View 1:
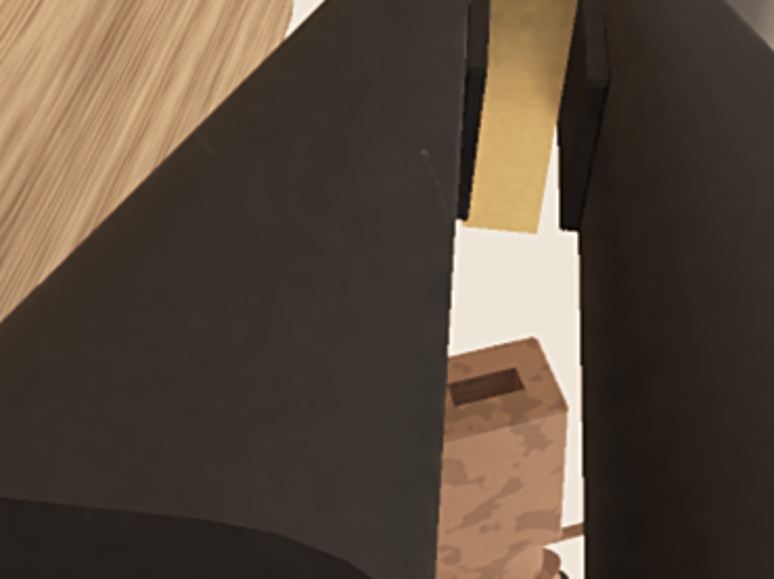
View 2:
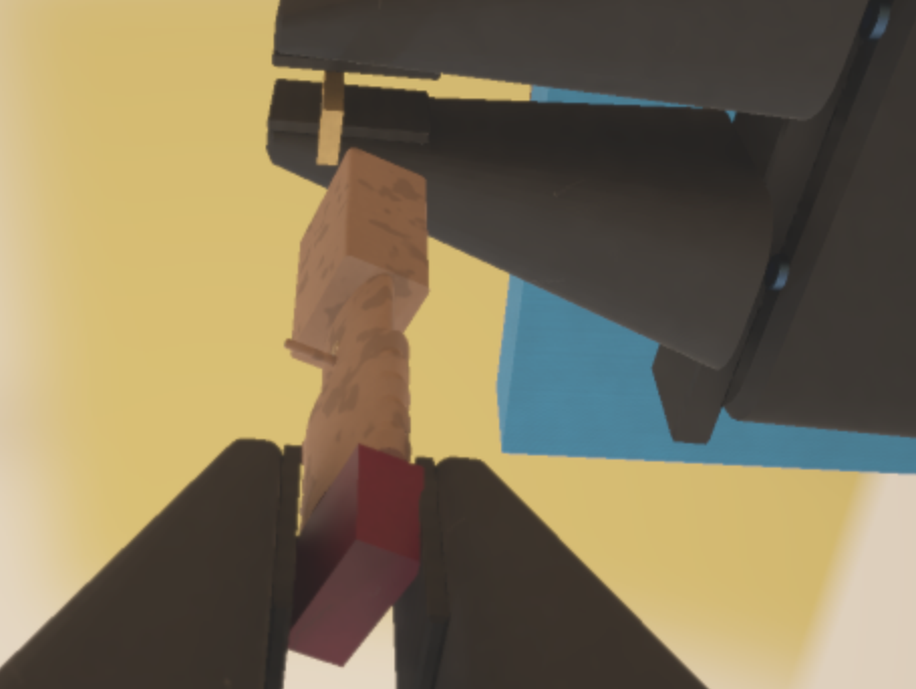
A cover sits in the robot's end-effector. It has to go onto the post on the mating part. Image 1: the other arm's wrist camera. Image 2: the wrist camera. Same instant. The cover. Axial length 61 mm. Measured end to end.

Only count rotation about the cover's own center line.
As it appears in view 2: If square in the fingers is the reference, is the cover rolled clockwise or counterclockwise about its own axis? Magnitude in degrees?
clockwise, 19.5°

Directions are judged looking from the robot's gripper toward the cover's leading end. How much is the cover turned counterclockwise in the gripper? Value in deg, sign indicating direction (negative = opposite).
-19.5

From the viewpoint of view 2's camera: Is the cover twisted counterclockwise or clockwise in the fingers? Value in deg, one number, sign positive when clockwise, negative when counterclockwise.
19.5
